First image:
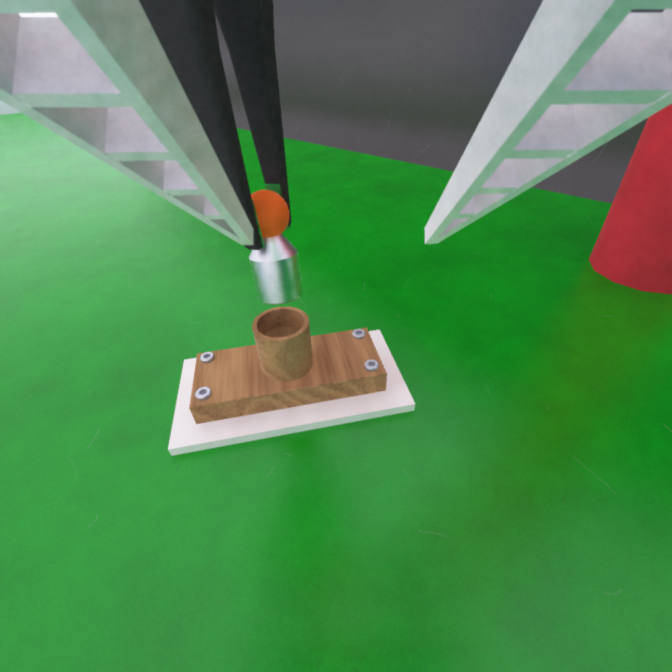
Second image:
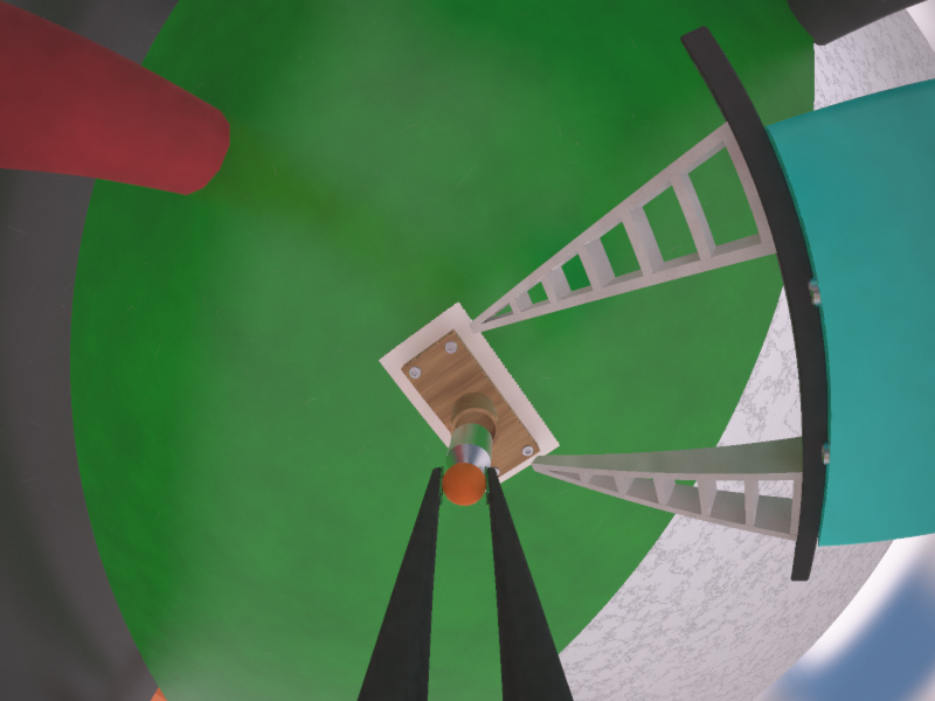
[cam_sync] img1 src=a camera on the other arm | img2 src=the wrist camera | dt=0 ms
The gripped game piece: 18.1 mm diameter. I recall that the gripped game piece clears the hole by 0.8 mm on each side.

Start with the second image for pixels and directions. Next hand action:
Tilt the gripped game piece's tail end 7 degrees right and 6 degrees closer to the camera, pivoting on its leading end. Move the gripped game piece 2 mm right and 1 mm farther from the camera. Then slide it straight in.
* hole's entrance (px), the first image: [280, 322]
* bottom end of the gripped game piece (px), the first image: [280, 295]
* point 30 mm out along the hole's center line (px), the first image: [269, 255]
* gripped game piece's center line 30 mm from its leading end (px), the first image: [266, 216]
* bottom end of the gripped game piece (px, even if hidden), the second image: [472, 440]
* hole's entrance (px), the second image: [475, 430]
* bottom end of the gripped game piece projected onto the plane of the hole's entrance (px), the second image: [471, 429]
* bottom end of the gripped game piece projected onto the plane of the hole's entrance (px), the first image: [284, 320]
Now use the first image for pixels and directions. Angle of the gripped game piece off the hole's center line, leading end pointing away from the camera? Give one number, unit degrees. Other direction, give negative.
-9
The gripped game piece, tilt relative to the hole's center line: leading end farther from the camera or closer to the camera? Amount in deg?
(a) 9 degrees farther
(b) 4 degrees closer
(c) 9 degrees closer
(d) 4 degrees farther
c
